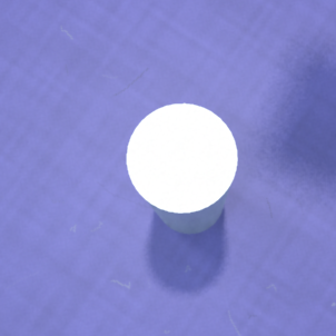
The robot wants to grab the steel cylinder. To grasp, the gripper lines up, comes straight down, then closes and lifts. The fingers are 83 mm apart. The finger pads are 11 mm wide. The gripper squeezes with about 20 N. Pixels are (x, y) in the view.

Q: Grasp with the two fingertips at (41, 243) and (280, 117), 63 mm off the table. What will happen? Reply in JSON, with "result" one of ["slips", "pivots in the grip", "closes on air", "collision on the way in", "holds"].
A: {"result": "holds"}
